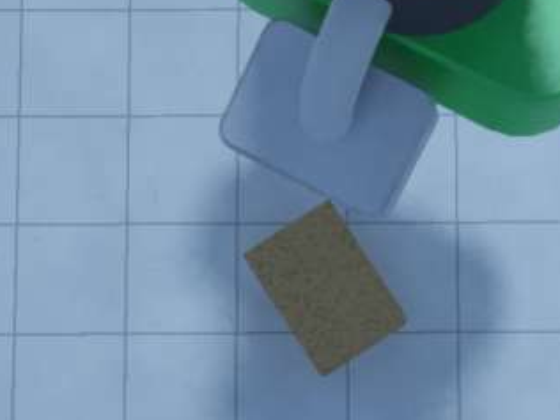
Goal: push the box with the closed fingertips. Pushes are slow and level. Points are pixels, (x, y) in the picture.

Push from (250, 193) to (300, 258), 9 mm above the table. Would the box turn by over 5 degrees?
No.
